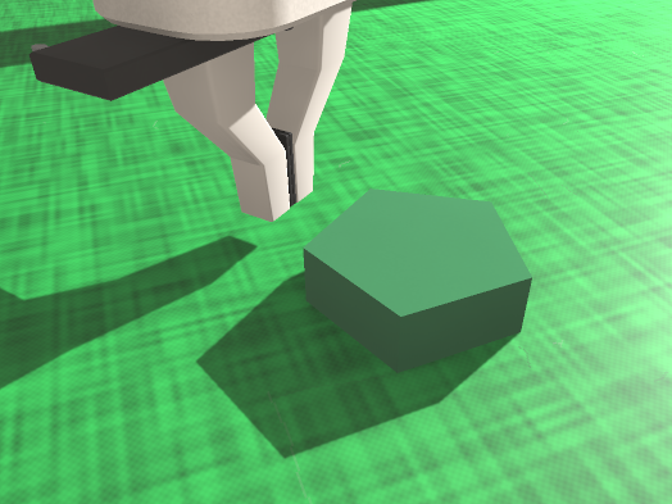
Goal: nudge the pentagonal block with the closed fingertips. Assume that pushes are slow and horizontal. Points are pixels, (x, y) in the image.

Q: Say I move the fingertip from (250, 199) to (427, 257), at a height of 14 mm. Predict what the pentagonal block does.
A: It slides along with almost no turn.
